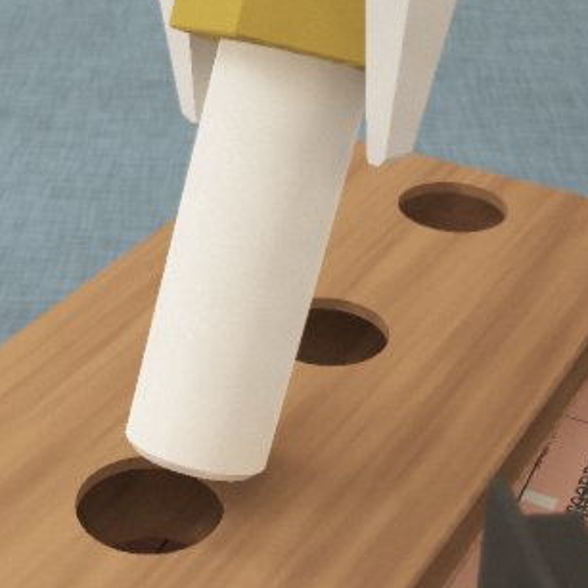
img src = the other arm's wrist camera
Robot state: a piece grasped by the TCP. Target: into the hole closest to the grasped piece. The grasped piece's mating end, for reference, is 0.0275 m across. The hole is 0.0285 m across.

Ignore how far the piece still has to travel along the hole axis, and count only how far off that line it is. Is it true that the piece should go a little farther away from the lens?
No

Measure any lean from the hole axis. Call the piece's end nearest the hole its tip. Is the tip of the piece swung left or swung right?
It's swung left.

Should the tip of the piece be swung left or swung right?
It should be swung right.

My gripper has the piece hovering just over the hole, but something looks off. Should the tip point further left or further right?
Further right.

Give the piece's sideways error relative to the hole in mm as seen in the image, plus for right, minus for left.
+8.2 mm

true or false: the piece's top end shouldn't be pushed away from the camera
true
